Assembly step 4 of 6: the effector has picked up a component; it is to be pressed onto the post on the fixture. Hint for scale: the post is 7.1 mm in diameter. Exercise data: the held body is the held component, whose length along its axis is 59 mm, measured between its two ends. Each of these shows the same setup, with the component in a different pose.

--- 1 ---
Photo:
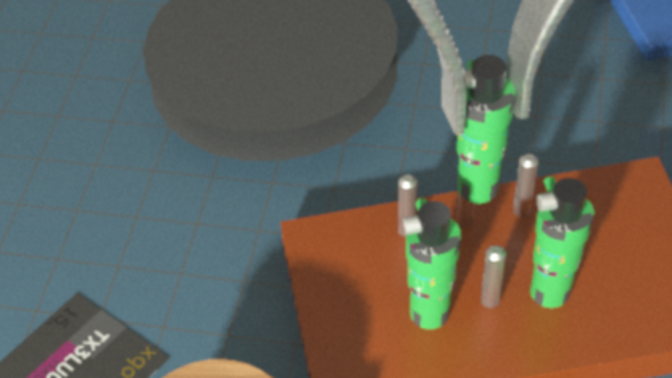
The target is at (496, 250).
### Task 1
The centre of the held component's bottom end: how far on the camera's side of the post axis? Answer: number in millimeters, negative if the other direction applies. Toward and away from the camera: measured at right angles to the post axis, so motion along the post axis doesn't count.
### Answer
-24.2
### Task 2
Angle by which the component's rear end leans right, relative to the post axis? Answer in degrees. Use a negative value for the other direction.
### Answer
0
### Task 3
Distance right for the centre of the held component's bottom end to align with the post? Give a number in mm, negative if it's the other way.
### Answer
9.0
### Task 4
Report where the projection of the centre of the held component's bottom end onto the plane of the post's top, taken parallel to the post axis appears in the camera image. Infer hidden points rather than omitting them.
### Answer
(476, 197)

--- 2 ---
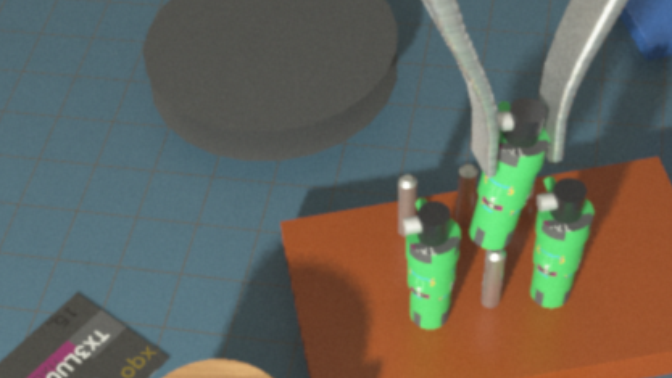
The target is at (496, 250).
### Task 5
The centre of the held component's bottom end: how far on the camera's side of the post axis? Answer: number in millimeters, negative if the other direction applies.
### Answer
-1.1
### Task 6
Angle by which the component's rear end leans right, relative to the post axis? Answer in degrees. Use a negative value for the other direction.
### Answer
7
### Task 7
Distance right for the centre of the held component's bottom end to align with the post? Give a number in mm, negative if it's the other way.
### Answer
2.7
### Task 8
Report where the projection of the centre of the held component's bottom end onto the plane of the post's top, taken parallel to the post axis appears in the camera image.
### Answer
(489, 247)

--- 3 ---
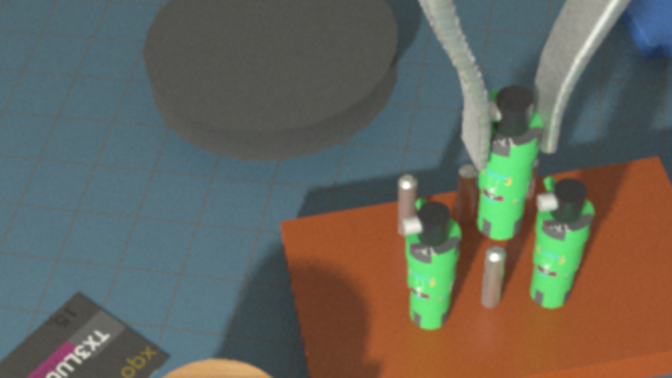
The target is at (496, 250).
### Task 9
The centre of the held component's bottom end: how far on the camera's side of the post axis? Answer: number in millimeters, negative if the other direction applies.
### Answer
0.0
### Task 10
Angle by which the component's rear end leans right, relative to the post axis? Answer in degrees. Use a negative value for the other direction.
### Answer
0
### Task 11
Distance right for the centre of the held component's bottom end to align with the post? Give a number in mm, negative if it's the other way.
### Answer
0.0
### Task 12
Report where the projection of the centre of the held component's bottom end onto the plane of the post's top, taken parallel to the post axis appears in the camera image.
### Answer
(496, 250)

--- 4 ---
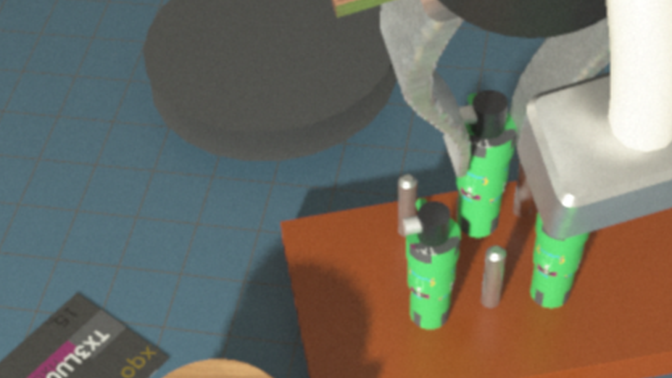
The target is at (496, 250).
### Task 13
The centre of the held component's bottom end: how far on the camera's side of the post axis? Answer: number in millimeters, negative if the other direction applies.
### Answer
-10.2
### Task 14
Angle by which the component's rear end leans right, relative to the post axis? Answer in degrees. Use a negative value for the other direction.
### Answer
0
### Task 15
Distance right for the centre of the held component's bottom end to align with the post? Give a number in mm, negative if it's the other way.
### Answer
7.8
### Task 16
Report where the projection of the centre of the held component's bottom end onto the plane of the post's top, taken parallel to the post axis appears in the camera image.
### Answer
(477, 226)

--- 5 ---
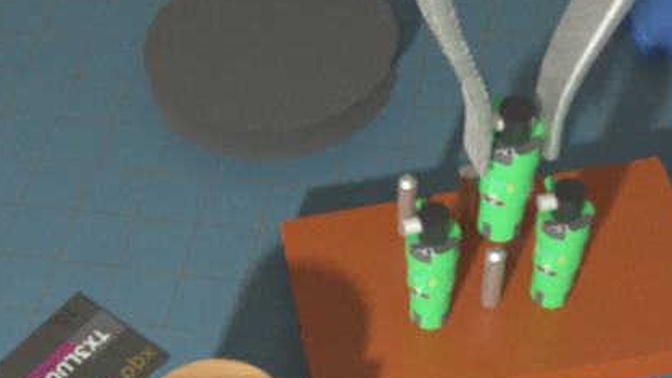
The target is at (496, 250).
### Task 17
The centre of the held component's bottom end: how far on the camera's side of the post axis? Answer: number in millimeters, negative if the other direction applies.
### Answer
-2.0
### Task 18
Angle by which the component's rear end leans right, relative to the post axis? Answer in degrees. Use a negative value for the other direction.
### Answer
1
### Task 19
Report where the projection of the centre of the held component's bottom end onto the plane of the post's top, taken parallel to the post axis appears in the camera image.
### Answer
(496, 246)

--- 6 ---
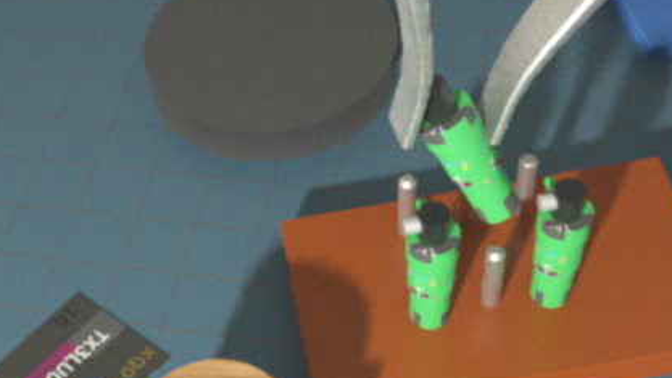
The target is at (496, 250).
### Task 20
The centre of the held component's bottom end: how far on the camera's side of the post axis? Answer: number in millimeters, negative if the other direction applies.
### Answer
-1.9
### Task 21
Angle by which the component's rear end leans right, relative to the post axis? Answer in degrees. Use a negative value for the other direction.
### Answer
-26
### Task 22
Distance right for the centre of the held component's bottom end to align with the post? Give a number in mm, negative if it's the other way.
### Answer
0.8
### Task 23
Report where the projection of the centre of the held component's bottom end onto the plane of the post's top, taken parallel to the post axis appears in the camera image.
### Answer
(494, 246)

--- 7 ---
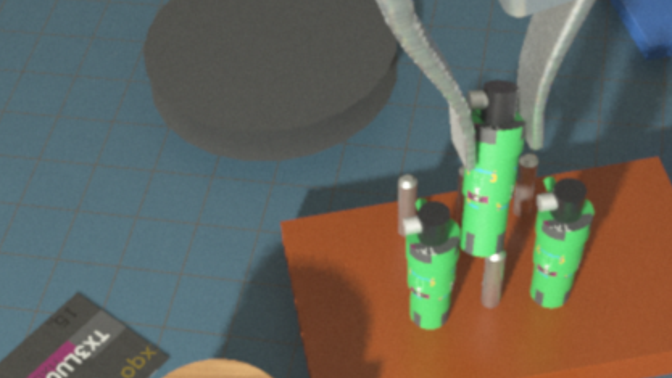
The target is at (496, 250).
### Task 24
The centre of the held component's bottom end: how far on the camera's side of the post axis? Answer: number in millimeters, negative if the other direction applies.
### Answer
6.8
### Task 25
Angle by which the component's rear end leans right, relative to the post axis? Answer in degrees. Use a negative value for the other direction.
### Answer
1
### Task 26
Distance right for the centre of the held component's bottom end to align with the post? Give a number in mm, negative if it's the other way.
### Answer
5.2
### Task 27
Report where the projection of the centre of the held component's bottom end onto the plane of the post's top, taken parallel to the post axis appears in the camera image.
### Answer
(480, 263)

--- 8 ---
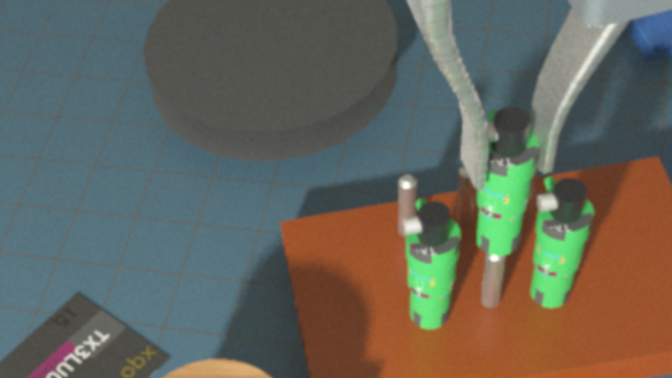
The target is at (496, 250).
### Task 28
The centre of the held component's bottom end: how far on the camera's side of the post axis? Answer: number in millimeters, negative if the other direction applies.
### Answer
-0.1
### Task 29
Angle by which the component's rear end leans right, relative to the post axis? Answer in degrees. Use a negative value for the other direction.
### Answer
0
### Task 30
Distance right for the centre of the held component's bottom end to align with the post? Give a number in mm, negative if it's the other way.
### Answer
-0.1
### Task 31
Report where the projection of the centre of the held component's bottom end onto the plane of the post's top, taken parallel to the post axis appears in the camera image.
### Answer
(496, 250)
